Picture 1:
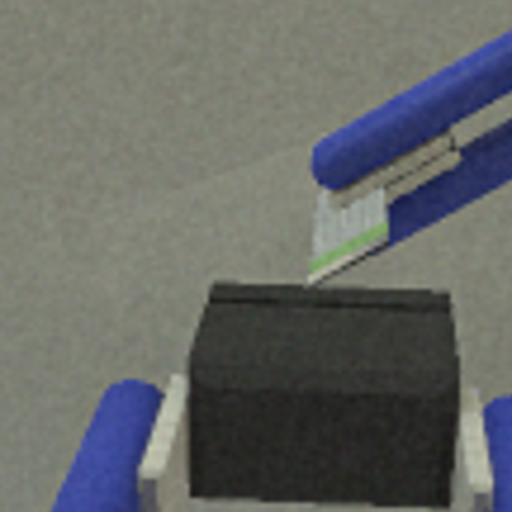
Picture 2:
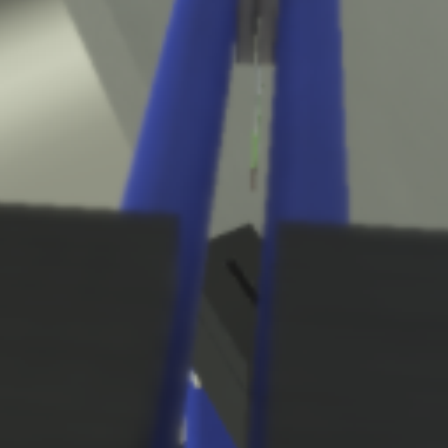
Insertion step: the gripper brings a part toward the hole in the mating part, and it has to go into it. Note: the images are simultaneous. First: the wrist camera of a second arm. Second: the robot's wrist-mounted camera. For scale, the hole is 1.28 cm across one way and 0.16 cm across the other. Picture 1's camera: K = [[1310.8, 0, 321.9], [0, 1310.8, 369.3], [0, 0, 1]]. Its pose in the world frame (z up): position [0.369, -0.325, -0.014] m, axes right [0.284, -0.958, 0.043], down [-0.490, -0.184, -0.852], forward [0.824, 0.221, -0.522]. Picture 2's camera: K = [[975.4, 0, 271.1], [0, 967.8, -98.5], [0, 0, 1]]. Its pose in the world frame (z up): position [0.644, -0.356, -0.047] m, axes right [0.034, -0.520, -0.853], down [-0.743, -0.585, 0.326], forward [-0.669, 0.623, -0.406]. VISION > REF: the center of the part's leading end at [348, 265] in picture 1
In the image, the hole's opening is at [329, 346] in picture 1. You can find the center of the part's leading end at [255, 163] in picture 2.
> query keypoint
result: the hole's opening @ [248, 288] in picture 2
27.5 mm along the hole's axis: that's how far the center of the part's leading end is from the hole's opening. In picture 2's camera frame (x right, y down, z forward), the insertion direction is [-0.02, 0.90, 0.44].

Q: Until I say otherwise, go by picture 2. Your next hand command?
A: Roll the part 31.9 degrees counterclockwise, as seen from its rear end. Shift the part 0.7 mm left and 1.4 mm farther from the camera. Then slide it straight in.
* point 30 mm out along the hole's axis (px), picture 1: [337, 258]
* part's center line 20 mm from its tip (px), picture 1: [349, 223]
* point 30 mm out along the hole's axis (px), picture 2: [250, 143]
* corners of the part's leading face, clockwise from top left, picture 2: [254, 137], [259, 138], [255, 190], [250, 190]
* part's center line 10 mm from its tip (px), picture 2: [257, 108]
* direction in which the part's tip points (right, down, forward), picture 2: [-0.04, 0.91, 0.41]
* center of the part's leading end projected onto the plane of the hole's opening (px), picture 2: [252, 295]
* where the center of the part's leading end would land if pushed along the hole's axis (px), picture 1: [343, 346]
